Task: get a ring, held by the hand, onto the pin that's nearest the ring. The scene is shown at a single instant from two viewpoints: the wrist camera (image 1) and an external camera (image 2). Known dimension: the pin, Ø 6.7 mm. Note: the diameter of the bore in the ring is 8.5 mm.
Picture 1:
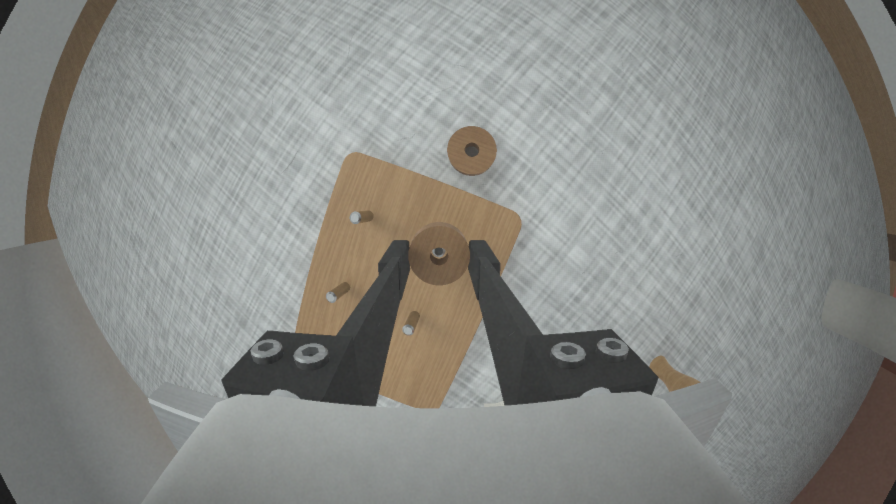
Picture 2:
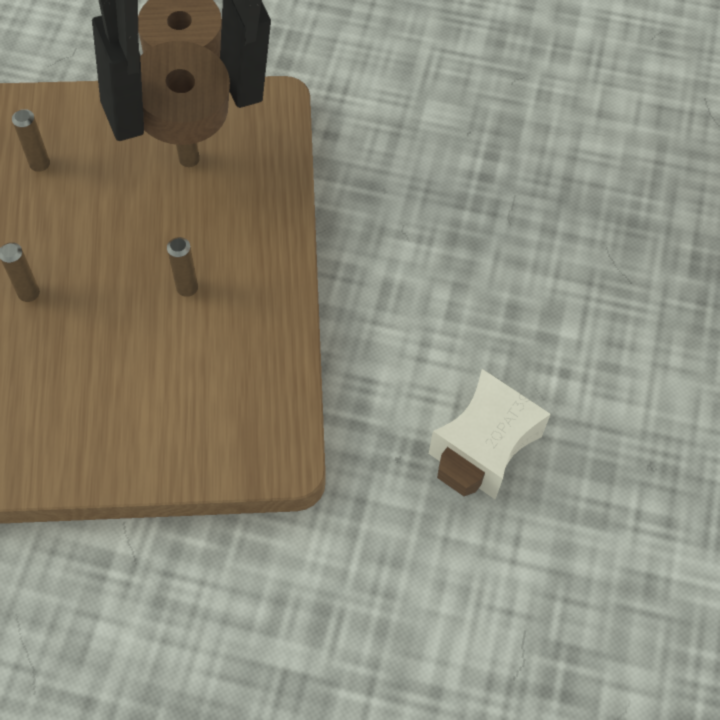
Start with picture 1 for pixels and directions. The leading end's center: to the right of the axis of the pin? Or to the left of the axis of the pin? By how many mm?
0 mm

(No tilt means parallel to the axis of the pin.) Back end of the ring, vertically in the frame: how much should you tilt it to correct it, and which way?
5.9°, up

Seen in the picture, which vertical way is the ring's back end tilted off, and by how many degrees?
Down, 5.9°

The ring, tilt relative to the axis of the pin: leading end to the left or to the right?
Left

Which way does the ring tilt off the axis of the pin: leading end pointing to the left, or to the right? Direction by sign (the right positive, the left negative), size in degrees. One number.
-4.6
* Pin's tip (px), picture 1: (438, 251)
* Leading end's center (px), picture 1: (439, 250)
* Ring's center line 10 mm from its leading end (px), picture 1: (439, 255)
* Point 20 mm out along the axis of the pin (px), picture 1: (434, 257)
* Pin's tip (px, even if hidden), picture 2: (180, 111)
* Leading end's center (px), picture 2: (180, 104)
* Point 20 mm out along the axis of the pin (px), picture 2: (172, 67)
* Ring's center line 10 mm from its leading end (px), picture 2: (180, 85)
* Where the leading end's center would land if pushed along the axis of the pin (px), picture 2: (181, 109)
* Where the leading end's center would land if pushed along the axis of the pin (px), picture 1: (439, 249)
